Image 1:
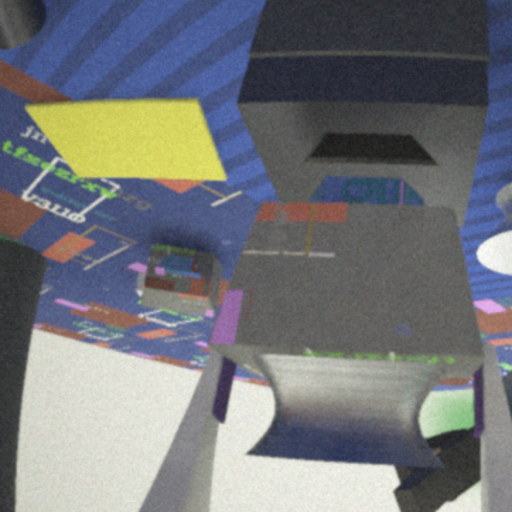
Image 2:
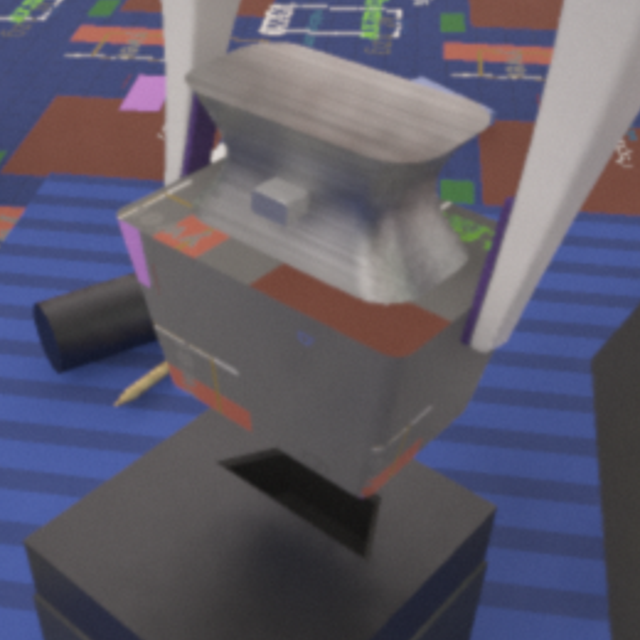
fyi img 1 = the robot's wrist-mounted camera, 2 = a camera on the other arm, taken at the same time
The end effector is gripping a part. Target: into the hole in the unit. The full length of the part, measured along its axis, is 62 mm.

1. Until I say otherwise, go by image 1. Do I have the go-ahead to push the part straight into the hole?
Yes. It's lined up and straight, so slide it straight in.
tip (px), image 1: (365, 186)
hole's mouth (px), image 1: (369, 149)
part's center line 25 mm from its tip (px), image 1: (356, 287)
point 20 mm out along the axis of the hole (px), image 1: (361, 222)
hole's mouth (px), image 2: (312, 489)
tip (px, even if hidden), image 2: (314, 446)
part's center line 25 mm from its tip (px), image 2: (320, 328)
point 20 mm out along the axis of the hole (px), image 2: (316, 404)
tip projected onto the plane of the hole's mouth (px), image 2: (312, 489)
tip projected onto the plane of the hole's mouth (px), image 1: (369, 149)
